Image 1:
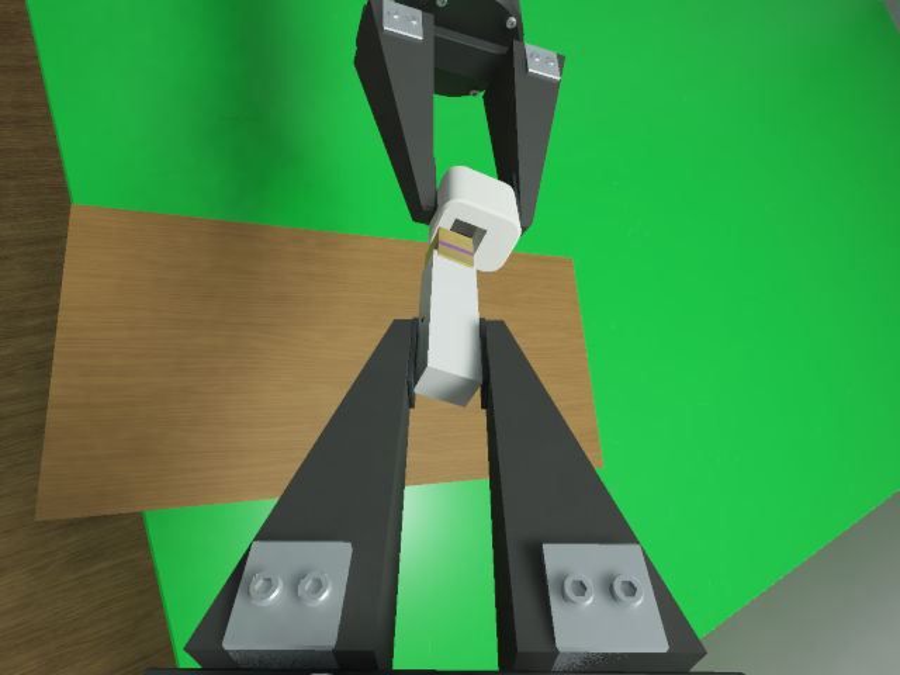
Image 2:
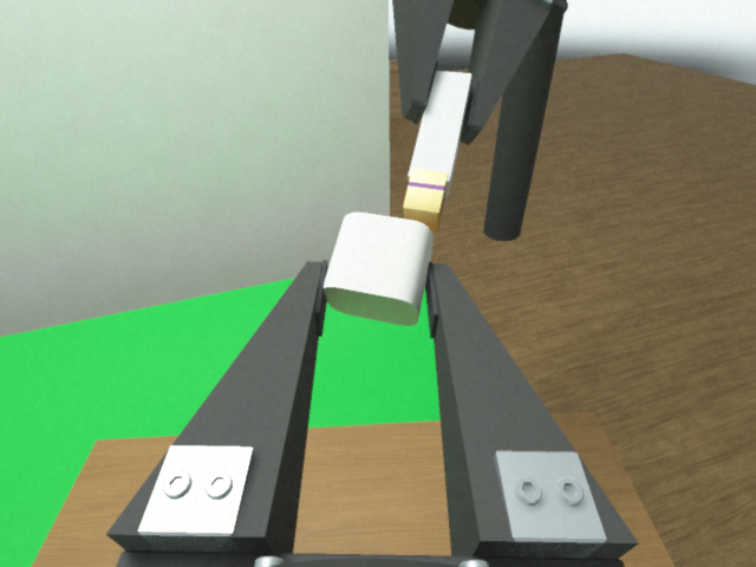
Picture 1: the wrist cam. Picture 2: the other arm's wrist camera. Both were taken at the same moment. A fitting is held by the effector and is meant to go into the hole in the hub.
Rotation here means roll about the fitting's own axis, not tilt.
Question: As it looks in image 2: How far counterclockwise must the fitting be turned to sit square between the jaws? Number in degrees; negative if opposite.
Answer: -23

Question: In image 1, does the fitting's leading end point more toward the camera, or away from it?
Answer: Away
